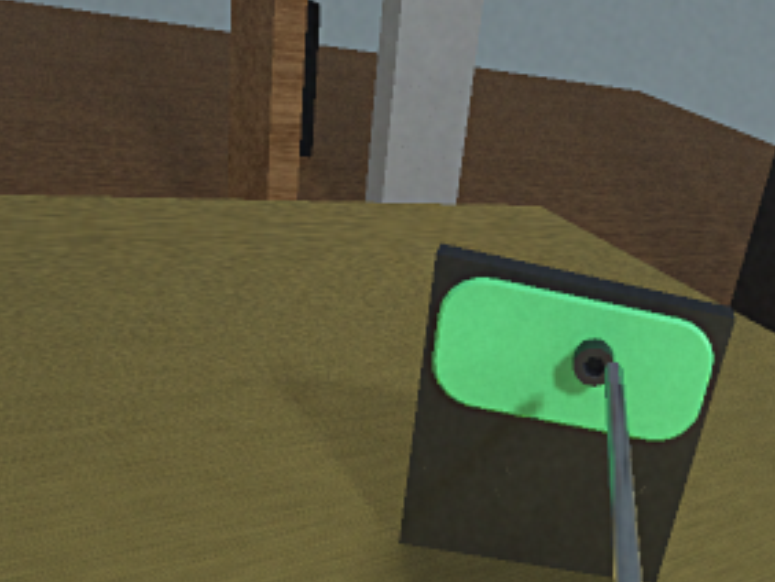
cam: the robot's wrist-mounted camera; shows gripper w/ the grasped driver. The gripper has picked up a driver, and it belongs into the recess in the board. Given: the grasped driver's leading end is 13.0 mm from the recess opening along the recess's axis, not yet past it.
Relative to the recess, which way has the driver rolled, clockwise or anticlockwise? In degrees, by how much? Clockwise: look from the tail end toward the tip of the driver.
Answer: Unclear from this view: somewhere between 10° anticlockwise and 49° anticlockwise. I'd look again from closer, or from another side.
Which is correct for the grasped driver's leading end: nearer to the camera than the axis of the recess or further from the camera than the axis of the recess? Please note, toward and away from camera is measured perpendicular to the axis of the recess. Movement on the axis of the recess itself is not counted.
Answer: nearer
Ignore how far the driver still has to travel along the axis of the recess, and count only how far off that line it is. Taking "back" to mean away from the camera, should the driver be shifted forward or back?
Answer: back
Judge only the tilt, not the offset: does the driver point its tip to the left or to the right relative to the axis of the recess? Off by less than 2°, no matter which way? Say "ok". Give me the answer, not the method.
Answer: ok
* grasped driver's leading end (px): [613, 369]
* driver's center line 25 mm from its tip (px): [617, 430]
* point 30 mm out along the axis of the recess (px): [595, 436]
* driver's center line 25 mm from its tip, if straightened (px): [617, 430]
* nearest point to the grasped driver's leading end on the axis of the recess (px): [594, 394]
